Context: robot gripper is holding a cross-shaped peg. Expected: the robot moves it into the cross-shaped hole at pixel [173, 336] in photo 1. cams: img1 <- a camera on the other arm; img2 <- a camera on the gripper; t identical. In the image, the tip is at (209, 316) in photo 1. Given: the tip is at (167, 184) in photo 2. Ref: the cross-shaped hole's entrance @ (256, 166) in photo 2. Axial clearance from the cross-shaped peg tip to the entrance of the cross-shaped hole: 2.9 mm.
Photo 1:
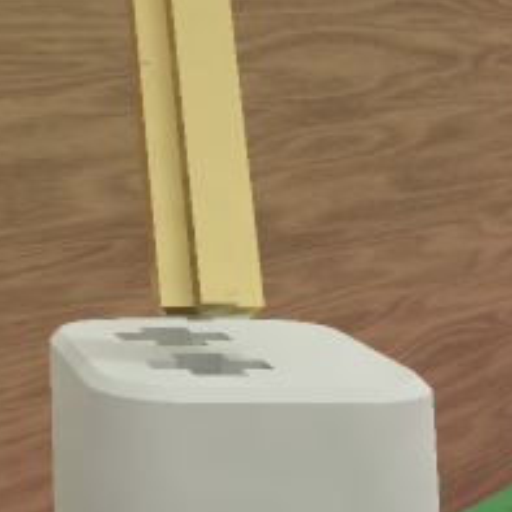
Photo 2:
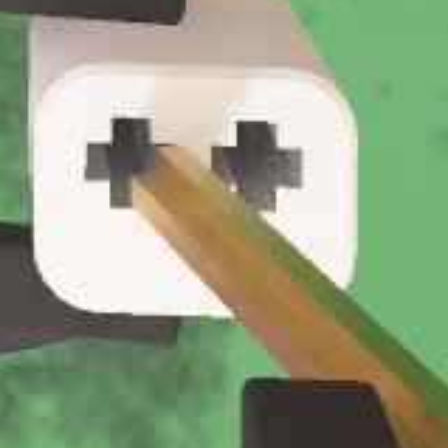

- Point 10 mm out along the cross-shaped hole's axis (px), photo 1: (168, 208)
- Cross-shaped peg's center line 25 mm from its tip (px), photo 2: (267, 283)
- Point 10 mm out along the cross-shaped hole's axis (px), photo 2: (271, 203)
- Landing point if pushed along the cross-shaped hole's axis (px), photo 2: (165, 174)
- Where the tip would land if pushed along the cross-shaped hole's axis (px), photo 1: (210, 356)
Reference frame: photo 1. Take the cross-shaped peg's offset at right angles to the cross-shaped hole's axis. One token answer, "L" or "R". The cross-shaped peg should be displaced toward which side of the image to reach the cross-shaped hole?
L
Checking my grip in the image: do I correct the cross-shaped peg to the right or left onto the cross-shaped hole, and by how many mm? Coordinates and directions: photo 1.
Left, 2.8 mm
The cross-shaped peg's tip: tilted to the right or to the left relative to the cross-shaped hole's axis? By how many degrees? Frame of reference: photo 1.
3° right
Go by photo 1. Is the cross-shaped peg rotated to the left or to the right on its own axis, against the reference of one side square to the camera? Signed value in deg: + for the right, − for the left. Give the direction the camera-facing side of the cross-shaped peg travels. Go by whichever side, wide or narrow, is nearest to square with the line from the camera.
14
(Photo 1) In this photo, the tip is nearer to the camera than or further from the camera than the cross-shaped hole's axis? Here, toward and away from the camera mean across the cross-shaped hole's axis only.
Nearer
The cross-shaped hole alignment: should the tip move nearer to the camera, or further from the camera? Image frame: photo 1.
Further
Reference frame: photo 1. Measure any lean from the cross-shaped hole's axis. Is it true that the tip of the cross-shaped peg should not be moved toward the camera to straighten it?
Yes
